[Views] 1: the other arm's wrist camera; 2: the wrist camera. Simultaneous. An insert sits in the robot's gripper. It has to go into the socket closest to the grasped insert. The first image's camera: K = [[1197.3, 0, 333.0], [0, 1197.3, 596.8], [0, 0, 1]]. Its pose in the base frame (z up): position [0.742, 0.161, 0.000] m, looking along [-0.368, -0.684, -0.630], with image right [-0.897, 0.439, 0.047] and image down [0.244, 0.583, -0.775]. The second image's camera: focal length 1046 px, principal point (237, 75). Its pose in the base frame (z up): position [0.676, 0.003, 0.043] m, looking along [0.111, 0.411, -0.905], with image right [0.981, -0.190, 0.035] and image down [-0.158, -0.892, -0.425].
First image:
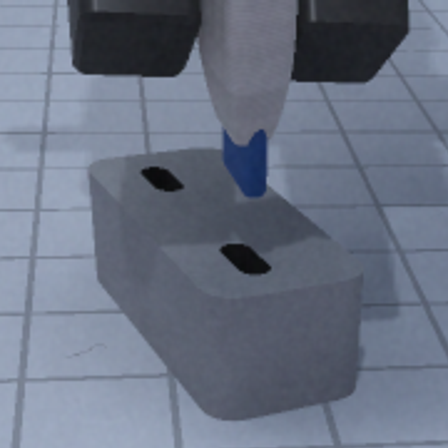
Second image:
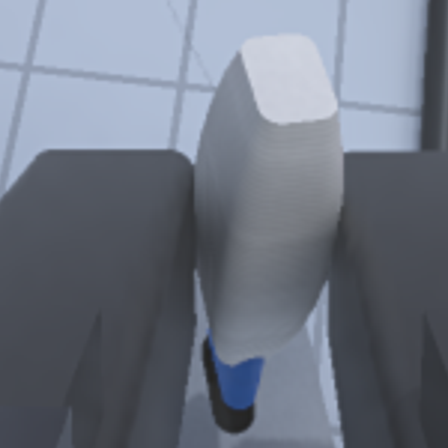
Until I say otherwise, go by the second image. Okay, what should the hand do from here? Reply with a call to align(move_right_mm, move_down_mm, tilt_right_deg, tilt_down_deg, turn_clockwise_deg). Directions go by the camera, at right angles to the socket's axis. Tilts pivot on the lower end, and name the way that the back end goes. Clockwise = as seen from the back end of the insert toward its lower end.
align(0.0, -0.2, -4, 18, 0)

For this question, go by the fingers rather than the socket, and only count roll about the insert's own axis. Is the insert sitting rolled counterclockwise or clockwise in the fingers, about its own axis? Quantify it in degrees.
counterclockwise, 14 degrees

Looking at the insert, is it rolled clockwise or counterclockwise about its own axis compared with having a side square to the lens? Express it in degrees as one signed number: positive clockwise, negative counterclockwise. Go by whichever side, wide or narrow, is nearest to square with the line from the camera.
-23
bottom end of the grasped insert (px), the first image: (244, 176)
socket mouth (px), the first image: (245, 258)
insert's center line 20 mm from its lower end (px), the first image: (244, 31)
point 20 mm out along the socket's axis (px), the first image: (245, 104)
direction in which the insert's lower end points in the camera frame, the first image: [-0.06, 0.54, 0.84]
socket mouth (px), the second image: (228, 380)
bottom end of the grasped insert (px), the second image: (231, 364)
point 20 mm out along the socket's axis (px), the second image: (234, 343)
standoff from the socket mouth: 11 mm
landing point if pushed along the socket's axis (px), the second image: (228, 383)
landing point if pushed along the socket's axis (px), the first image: (244, 258)
